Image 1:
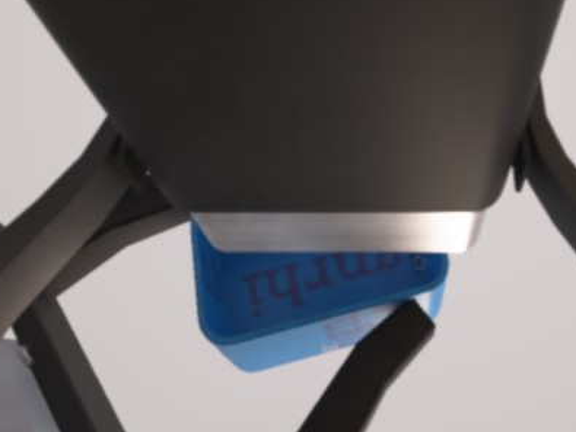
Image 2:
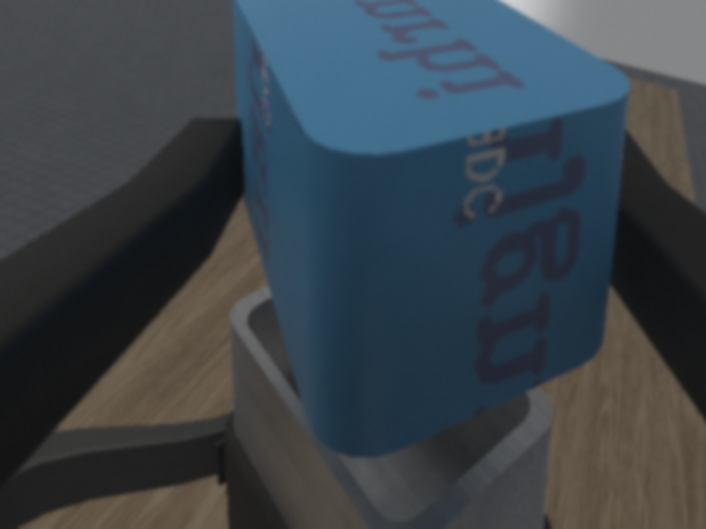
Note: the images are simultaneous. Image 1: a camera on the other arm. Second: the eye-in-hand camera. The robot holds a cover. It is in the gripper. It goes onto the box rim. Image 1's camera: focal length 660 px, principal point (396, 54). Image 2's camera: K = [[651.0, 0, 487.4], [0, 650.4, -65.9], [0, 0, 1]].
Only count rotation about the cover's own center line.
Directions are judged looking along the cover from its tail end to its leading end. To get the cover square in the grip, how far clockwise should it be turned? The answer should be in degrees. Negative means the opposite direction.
25
